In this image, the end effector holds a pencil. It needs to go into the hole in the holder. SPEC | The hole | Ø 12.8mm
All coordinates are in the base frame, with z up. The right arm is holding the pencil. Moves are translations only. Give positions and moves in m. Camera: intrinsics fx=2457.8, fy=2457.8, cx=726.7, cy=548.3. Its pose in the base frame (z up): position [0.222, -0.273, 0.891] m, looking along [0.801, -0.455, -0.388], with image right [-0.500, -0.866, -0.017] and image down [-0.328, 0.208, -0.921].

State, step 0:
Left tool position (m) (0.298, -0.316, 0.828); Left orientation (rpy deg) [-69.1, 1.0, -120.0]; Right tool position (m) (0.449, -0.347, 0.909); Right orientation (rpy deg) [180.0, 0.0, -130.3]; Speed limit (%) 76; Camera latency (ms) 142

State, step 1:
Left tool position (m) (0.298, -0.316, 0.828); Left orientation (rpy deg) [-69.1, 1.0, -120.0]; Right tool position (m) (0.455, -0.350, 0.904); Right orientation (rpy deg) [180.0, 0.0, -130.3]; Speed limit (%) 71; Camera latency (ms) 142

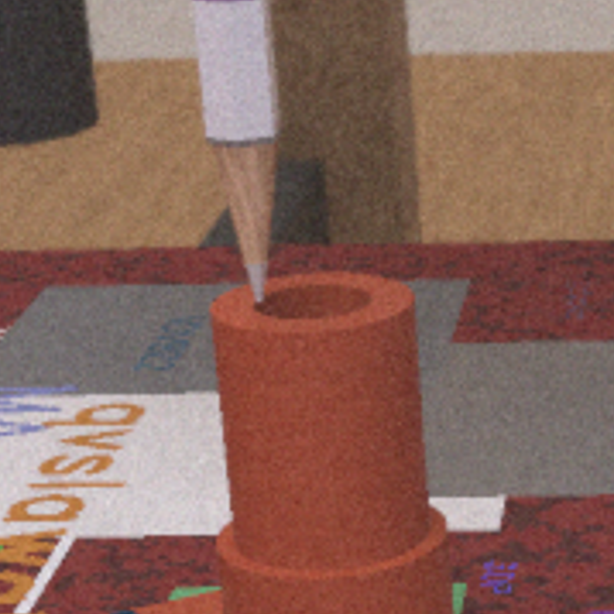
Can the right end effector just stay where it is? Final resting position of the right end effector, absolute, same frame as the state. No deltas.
(0.455, -0.350, 0.904)
